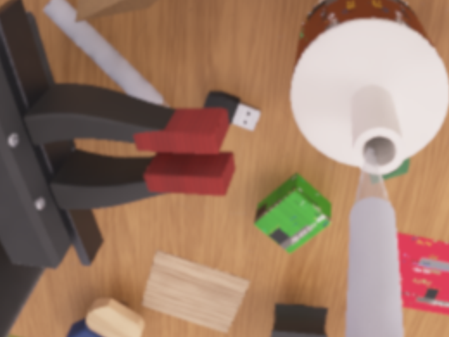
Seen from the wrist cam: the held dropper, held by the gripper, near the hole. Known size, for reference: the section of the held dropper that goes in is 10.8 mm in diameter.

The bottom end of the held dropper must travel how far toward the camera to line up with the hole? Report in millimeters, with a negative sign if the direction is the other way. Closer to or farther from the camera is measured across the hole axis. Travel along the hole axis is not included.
-2
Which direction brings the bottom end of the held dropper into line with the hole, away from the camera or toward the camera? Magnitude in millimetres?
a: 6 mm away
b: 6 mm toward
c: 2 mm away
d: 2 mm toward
c
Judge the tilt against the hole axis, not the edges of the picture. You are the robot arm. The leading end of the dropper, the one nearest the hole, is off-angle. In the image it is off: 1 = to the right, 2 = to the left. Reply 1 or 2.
1
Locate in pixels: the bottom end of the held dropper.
[369, 150]
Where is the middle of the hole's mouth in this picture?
[379, 151]
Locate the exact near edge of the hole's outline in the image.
[377, 136]
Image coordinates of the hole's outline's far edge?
[381, 166]
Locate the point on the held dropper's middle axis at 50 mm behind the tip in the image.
[373, 248]
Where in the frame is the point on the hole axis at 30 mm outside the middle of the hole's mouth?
[386, 203]
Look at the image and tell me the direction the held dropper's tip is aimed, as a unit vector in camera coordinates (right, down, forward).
[0.15, -0.54, 0.83]
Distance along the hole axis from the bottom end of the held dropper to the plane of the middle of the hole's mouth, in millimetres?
3 mm
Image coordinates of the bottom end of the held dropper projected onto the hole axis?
[379, 155]
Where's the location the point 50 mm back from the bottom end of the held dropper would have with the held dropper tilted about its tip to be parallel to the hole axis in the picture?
[380, 249]
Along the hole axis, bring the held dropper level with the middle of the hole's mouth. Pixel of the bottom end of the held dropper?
[369, 146]
